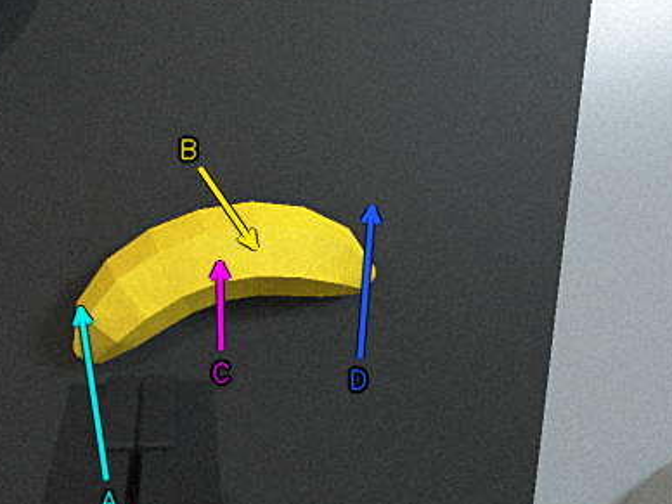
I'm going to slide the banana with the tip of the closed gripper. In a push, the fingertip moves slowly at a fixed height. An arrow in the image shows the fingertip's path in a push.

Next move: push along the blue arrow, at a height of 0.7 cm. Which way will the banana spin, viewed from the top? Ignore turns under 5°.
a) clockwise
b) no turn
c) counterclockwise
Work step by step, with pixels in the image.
The push goes from (360, 356) to (371, 207).
In the image, it goes mostly up.
The center of mass is at (215, 270).
The push's line passes right of the center of mass.
Pushing up, right of the center of mass, turns it counterclockwise.
Answer: c
